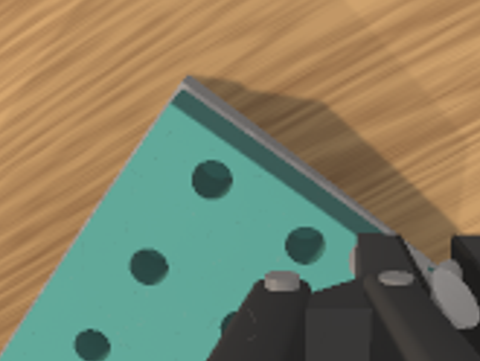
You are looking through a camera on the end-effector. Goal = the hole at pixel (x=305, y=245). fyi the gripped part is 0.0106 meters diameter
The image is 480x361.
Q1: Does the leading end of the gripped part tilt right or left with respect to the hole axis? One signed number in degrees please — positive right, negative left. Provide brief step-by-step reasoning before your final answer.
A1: Leading end at [368, 260]
50 mm back along its center line: [406, 276]
If it were straight, that would be at [385, 349]
The difference has a component of 25.9 px right
At about 5.13 px/mm, that's 25.9 / 5.13 = 5.0 mm
Its back end leans asin(5.0 / 50) = 6° that way, so its leading end points left
Final answer: -6
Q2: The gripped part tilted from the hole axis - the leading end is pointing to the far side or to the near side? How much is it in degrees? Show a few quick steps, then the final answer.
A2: Leading end at [368, 260]
50 mm back along its center line: [406, 276]
If it were straight, that would be at [385, 349]
The difference has a component of 66.0 px to the near side
At about 4.71 px/mm, that's 66.0 / 4.71 = 14.0 mm
Its back end leans asin(14.0 / 50) = 16° that way, so its leading end points to the far side
Final answer: 16° to the far side
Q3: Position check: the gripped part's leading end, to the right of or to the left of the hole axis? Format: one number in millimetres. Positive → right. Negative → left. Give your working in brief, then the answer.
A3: Leading end at [368, 260], hole at [305, 245]
Gap along the axis ≈ 24.7 mm
Pushed straight in, it lands at [362, 229]
Its miss has a component of 58.8 px right
Scale that way ≈ 3.61 px/mm
Offset = 58.8 / 3.61 = 16.3 mm
Final answer: 16.3
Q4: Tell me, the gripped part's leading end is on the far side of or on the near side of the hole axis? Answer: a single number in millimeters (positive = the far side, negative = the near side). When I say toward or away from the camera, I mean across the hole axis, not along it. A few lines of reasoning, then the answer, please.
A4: Leading end at [368, 260], hole at [305, 245]
Gap along the axis ≈ 24.7 mm
Pushed straight in, it lands at [362, 229]
Its miss has a component of 11.2 px to the near side
Scale that way ≈ 3.42 px/mm
Offset = 11.2 / 3.42 = 3.3 mm
Final answer: -3.3
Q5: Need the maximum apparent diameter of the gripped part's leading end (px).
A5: 34
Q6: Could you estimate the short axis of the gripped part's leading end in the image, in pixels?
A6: 33
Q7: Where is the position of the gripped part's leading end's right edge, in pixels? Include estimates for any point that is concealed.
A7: [385, 258]
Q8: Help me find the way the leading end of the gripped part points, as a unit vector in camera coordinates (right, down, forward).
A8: [-0.02, -0.06, 1.00]
